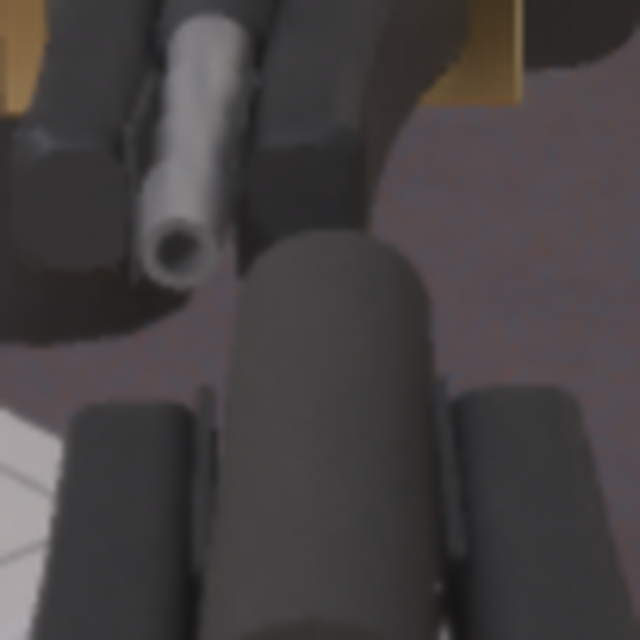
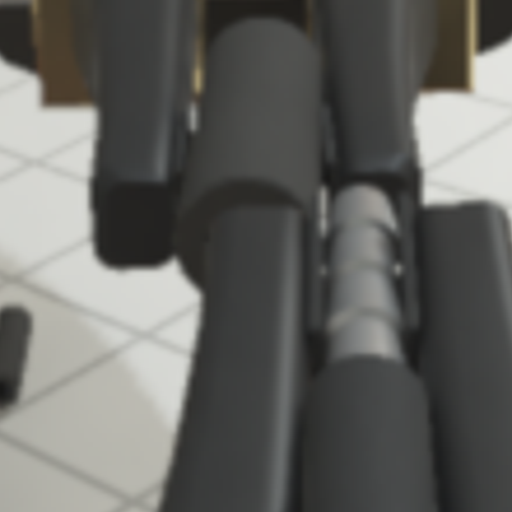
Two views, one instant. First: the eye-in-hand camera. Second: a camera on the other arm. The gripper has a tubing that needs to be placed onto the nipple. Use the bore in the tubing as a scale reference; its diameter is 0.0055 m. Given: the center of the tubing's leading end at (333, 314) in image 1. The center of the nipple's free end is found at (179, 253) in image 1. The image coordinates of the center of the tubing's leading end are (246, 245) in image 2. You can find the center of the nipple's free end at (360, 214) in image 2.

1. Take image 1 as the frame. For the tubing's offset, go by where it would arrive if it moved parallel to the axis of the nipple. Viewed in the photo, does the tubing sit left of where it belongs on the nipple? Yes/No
No

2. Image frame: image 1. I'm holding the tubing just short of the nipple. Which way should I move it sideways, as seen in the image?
Left.

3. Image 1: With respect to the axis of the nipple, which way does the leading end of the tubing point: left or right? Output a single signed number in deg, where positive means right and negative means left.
0

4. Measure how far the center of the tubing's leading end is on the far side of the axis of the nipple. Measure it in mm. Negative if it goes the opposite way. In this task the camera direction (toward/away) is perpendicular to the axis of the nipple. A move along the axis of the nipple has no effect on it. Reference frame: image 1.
1.7

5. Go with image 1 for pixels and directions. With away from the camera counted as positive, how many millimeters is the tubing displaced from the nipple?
1.7 mm
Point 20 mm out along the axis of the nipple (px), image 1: (148, 456)
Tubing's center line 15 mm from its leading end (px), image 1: (327, 468)
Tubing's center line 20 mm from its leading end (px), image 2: (256, 138)
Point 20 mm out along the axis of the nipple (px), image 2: (357, 108)
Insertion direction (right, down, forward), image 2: [0.00, 0.26, -0.97]
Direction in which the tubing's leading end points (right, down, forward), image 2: [0.00, 0.26, -0.97]
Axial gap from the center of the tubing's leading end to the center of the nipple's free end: 1.7 mm
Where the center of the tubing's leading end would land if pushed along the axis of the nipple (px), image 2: (245, 255)
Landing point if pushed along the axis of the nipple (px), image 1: (334, 299)
